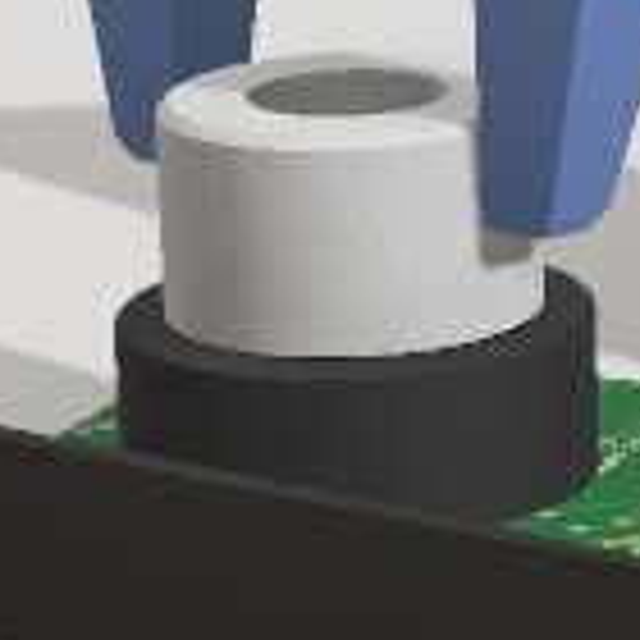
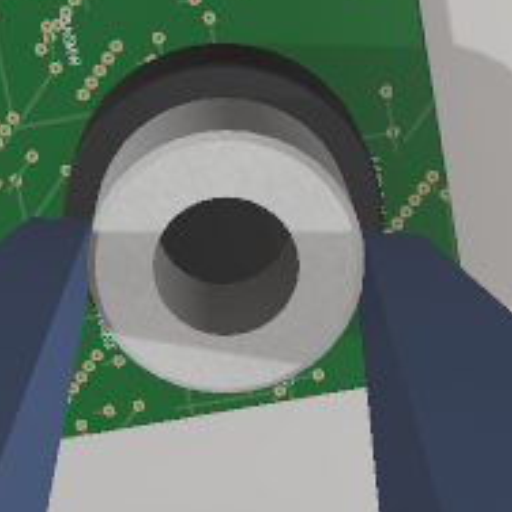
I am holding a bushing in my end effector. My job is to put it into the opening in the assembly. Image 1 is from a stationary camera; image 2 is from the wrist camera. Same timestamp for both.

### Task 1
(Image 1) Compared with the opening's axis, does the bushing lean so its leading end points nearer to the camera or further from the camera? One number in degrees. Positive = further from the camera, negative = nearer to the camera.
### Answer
0
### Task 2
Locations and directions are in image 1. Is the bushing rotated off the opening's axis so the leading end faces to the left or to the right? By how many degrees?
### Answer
0°
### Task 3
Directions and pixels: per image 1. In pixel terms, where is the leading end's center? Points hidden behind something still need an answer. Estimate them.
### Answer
(355, 304)
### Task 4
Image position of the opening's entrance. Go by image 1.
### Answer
(355, 306)
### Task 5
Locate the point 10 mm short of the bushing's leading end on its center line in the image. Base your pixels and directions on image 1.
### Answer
(350, 184)
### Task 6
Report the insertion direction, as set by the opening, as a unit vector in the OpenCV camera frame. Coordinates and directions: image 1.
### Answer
[0.02, 0.98, 0.21]
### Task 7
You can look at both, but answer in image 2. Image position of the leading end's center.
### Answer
(223, 221)
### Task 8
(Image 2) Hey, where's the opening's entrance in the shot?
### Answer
(222, 220)
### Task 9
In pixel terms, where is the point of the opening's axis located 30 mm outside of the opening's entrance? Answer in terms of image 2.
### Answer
(227, 305)
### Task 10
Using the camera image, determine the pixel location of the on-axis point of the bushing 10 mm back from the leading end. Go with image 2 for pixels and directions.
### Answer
(224, 246)
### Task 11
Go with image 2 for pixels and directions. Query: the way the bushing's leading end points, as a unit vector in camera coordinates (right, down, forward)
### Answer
[0.01, -0.25, 0.97]
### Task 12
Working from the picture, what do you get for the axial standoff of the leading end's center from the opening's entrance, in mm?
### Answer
0
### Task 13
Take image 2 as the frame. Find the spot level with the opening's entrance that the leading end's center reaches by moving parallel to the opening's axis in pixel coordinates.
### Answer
(222, 220)
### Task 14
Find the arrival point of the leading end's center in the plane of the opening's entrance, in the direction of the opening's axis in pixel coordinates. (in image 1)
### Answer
(355, 306)
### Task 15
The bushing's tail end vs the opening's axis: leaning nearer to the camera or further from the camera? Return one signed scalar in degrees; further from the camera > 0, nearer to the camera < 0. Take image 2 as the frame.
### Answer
0
